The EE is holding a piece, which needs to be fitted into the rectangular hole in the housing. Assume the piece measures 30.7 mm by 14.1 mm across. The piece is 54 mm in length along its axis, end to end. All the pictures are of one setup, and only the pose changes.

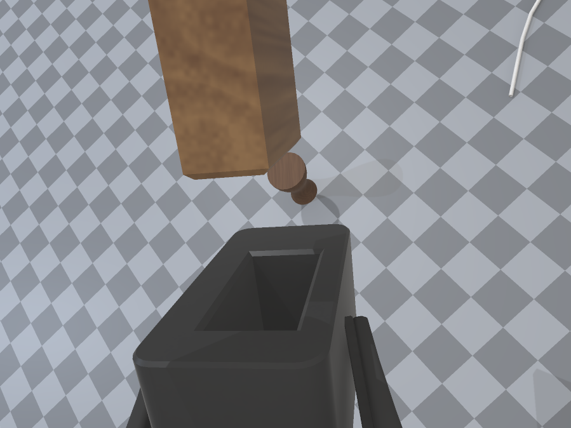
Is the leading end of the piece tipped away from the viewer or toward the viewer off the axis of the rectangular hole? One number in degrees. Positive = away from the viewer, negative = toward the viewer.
0

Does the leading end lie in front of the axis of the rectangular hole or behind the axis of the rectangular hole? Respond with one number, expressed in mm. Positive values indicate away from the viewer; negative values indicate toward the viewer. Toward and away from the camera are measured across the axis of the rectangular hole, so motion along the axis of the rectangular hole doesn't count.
0

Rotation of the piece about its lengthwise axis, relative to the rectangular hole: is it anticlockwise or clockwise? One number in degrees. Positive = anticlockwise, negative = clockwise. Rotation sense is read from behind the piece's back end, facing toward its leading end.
0

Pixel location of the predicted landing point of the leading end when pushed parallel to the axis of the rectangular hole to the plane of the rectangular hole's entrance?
(270,282)

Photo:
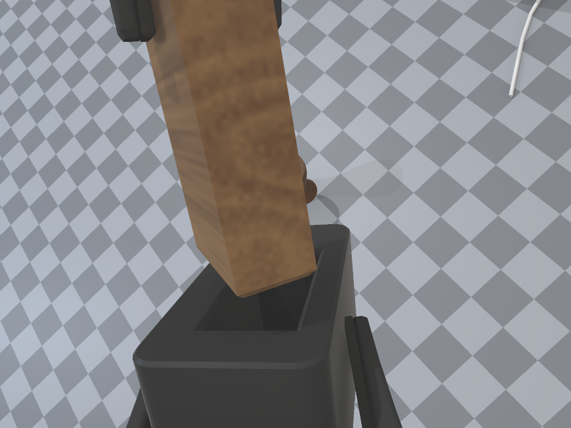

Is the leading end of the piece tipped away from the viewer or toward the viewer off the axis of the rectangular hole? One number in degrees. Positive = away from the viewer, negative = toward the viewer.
-2

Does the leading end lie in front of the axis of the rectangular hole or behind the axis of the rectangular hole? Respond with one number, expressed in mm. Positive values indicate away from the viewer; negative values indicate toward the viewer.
-4

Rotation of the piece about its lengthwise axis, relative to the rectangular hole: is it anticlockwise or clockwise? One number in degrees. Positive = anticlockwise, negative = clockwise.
+34

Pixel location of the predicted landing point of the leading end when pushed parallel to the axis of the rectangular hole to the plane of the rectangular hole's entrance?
(255,294)

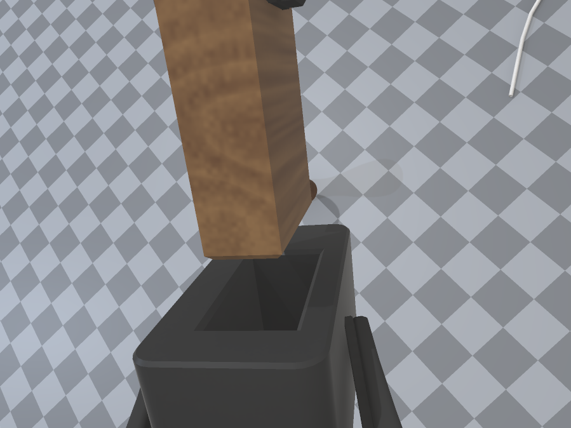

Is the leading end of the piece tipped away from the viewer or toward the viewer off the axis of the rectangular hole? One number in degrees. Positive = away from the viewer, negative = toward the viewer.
0

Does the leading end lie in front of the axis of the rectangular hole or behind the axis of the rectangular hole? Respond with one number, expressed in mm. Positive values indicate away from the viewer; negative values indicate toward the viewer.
+2

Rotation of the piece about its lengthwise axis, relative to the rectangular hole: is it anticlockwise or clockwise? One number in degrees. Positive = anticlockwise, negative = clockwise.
-2

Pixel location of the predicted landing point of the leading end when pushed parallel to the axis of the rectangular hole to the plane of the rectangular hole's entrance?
(273,277)
